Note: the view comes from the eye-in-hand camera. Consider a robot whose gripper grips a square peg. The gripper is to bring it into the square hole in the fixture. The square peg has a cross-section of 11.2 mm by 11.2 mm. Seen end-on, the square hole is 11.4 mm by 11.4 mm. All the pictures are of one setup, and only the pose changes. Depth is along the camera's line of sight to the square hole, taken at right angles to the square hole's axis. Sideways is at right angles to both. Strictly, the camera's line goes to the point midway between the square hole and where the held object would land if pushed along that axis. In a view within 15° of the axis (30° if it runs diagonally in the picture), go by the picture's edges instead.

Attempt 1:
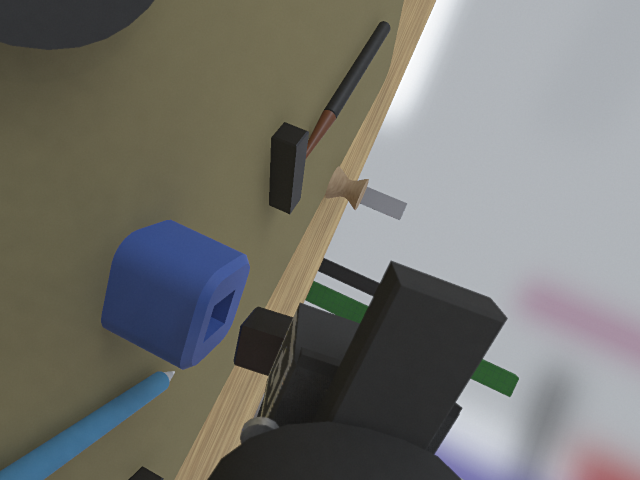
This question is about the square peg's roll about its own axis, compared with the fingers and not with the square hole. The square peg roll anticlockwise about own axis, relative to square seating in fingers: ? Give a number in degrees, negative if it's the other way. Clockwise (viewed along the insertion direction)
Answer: 0

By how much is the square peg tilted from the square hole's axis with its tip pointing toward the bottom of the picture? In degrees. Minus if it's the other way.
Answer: +8
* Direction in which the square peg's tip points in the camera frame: [-0.96, -0.27, 0.12]

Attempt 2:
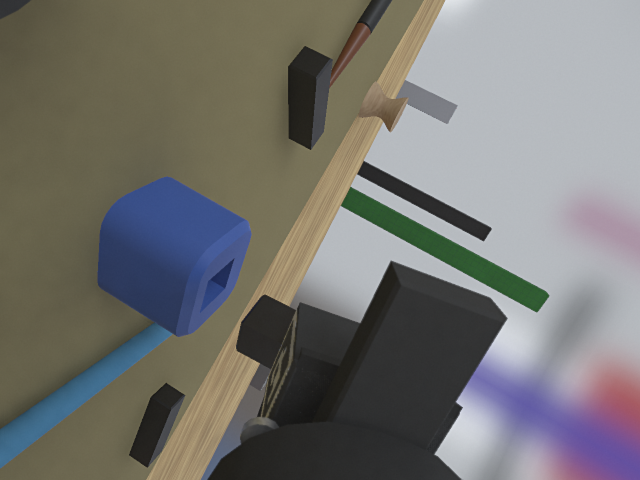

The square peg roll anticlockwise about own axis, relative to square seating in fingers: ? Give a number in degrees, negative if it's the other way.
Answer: +20

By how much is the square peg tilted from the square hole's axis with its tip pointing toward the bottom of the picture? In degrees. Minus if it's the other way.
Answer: +3
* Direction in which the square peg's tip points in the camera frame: [-0.89, -0.43, 0.15]

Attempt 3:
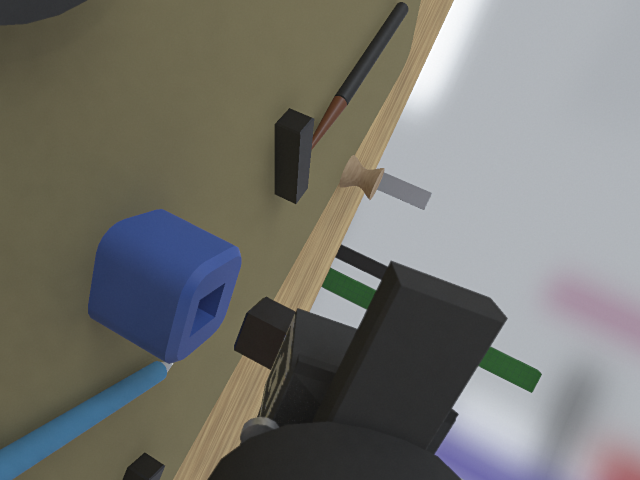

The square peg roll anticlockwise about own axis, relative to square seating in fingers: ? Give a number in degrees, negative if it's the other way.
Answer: 0

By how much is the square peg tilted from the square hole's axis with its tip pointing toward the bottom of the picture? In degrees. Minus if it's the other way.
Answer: +1
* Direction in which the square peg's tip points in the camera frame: [-0.89, -0.43, 0.15]

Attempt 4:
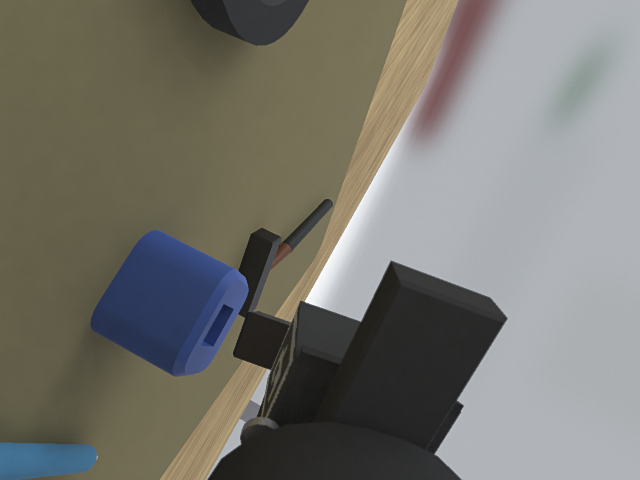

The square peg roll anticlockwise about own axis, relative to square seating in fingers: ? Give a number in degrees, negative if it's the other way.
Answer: -25

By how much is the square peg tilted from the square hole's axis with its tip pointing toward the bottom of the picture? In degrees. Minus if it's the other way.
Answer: +8
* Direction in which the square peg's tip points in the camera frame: [-0.95, -0.31, 0.10]
